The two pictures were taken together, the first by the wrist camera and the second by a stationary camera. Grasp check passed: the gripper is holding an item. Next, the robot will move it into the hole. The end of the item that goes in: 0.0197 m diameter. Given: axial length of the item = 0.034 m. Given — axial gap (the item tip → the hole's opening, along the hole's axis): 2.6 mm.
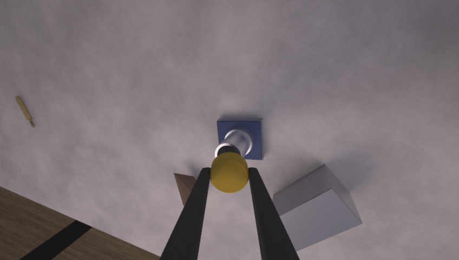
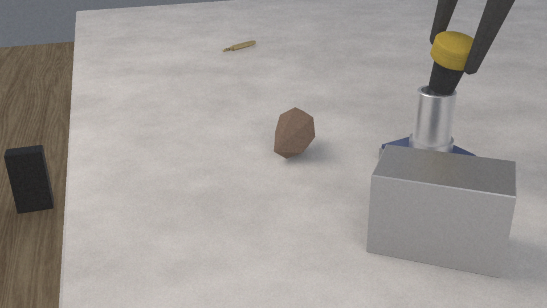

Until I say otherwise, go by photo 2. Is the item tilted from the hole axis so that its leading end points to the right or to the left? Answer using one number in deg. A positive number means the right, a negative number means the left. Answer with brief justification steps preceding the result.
Leading end at [441, 87]
30 mm back along its center line: [456, 46]
If it were straight, that would be at [446, 41]
The difference has a component of 10.2 px to the right
At about 1.69 px/mm, that's 10.2 / 1.69 = 6.0 mm
Its back end leans asin(6.0 / 30) = 12° that way, so its leading end points to the left
Answer: -12
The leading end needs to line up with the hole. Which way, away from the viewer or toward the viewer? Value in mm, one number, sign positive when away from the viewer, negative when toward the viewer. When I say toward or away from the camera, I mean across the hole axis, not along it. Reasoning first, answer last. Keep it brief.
Photo 2: leading end at [441, 87], hole at [436, 90]
Photo 1: leading end at [229, 156], hole at [227, 156]
Let g be the gap along the axis, d the offset away from photo 2's camera, and s the offset to the right in photo 2
s ≈ 2.5 mm
In photo 2 it looks 2.2 mm out along the axis: 0.95 g + 0.32 d = 2.2
In photo 1 it looks 1.1 mm across the axis (right is positive): -0.99 d + 0.16 s = 1.1
Solving: g = 2.6 mm, d = -0.7 mm
Answer: 0.7
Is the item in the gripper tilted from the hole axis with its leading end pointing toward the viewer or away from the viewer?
away
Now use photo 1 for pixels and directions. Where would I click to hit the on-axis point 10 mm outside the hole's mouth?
[224, 161]
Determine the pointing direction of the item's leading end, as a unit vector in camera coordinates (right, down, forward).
[0.00, -0.30, 0.95]
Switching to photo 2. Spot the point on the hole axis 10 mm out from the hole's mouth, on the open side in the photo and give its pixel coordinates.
[438, 75]
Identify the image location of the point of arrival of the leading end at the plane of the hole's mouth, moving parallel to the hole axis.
[440, 91]
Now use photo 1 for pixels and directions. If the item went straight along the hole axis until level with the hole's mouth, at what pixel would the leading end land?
[230, 155]
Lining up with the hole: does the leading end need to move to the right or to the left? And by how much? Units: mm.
left, 2.2 mm
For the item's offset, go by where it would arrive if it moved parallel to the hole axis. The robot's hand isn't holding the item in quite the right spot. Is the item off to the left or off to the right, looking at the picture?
It's off to the right.
